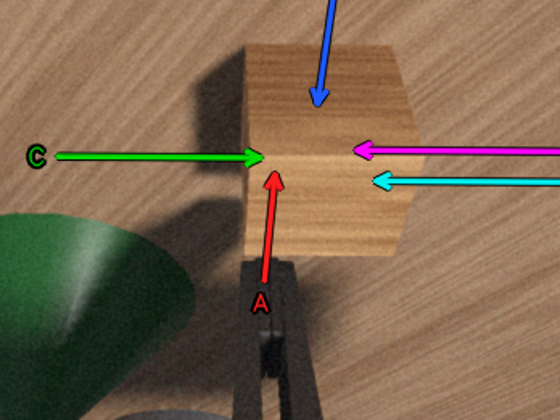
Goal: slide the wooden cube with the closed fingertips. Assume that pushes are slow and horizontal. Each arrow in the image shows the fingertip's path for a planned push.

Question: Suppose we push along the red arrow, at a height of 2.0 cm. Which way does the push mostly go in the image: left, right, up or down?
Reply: up

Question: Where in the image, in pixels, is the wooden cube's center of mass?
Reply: (319, 148)

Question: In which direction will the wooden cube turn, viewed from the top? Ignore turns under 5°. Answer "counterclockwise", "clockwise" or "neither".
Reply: clockwise
